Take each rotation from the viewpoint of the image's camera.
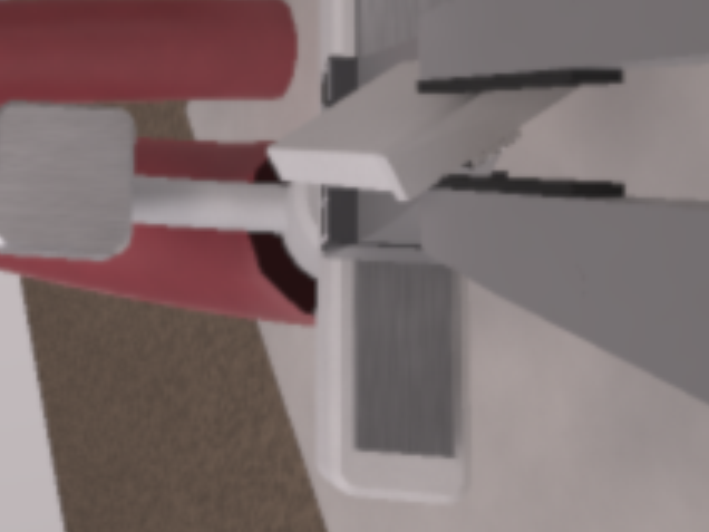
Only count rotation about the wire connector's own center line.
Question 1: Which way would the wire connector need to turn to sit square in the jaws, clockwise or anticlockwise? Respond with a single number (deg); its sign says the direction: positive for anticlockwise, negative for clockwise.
-30

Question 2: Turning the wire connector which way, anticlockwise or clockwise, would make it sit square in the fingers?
Clockwise

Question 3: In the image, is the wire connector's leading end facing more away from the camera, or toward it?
Away
